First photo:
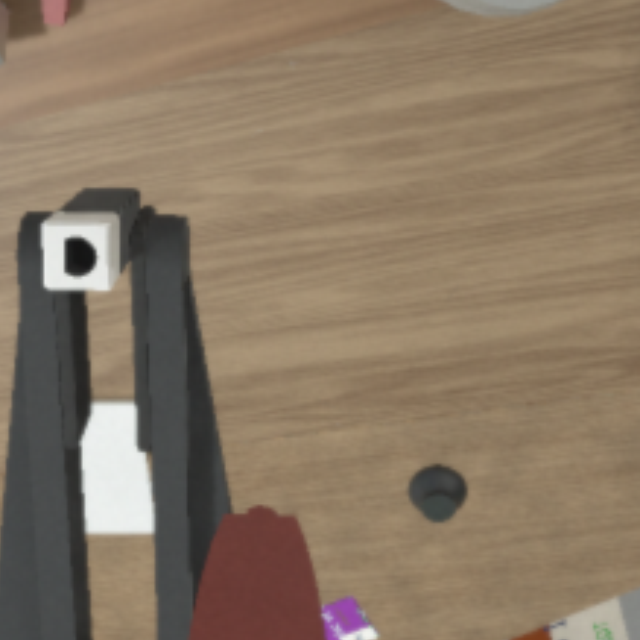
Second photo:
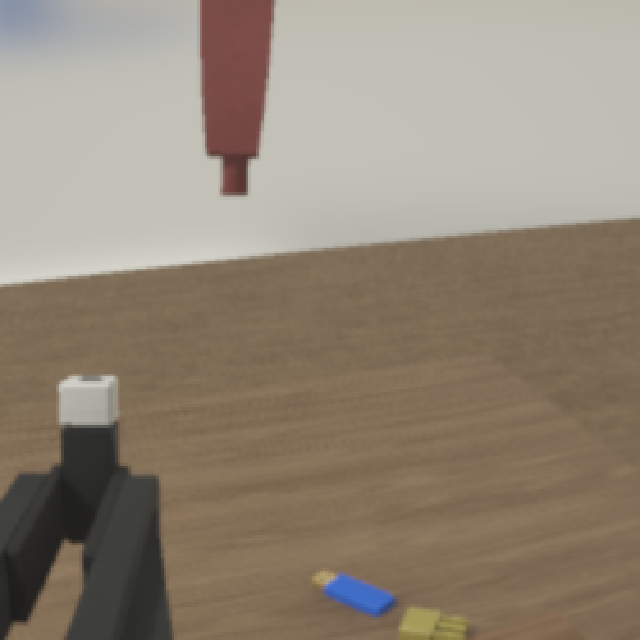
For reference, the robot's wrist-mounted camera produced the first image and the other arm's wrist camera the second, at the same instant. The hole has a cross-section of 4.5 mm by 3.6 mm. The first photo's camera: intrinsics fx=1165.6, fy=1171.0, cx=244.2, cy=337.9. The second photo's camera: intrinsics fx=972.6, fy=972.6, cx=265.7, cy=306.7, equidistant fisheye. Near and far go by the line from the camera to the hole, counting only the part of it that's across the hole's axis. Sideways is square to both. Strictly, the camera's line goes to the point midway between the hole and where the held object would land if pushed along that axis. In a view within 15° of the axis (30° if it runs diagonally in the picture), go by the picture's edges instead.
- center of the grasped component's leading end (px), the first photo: (259, 525)
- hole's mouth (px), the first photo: (76, 256)
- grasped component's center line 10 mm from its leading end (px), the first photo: (258, 578)
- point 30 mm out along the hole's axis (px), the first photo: (6, 335)
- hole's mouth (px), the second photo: (89, 379)
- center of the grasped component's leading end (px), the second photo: (230, 195)
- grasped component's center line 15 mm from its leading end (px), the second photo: (235, 74)
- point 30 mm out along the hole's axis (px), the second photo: (87, 170)
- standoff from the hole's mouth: 25.4 mm
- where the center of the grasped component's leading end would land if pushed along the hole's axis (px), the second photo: (231, 402)
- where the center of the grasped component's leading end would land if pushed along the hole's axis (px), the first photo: (269, 425)

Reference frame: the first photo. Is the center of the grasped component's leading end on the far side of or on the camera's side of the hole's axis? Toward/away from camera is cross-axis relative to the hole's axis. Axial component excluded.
far side

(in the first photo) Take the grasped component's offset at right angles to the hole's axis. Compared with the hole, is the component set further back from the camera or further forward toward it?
Further back

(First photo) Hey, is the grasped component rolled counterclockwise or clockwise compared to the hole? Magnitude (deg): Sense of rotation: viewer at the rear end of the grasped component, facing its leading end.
0°

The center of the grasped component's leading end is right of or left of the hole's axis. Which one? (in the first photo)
right

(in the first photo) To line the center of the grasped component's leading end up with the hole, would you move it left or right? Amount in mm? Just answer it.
26.4 mm left

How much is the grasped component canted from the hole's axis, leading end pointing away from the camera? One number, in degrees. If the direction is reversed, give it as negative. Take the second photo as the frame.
0

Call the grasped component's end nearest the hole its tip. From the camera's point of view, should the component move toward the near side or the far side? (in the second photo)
Toward the far side.
